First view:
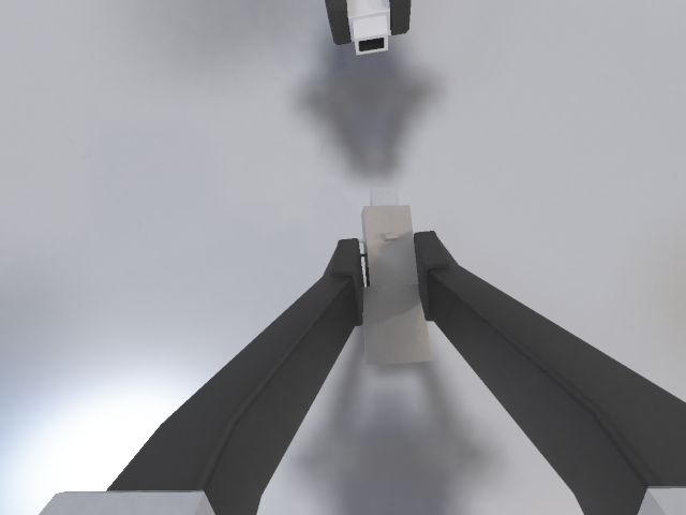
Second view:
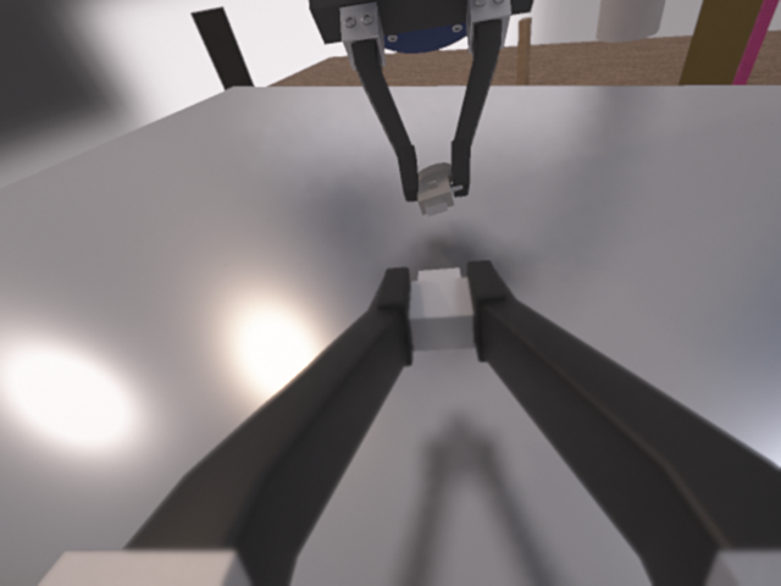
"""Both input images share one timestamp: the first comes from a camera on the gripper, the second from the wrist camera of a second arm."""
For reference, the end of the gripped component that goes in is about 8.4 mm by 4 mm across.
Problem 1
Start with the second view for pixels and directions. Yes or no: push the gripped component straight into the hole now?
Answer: No. Twist the gripped component 13 deg counterclockwise, as seen from its back end. Then push it straight in.

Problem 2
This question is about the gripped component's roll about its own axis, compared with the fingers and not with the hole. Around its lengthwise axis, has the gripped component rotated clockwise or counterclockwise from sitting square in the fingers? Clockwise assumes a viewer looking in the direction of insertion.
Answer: Clockwise
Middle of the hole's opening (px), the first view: (371, 44)
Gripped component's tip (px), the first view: (383, 189)
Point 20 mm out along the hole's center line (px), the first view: (375, 94)
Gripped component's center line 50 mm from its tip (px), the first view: (398, 355)
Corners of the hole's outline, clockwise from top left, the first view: (358, 41), (384, 37), (384, 47), (359, 51)
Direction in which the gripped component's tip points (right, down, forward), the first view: [-0.06, -0.97, 0.24]
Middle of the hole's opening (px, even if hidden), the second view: (439, 280)
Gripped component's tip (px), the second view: (436, 209)
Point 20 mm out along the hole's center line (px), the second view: (438, 248)
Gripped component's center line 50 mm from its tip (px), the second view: (433, 172)
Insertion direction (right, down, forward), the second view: [-0.07, 0.55, -0.84]
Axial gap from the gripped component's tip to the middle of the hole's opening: 55 mm
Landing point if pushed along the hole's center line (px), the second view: (440, 280)
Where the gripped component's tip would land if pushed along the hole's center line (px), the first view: (370, 44)
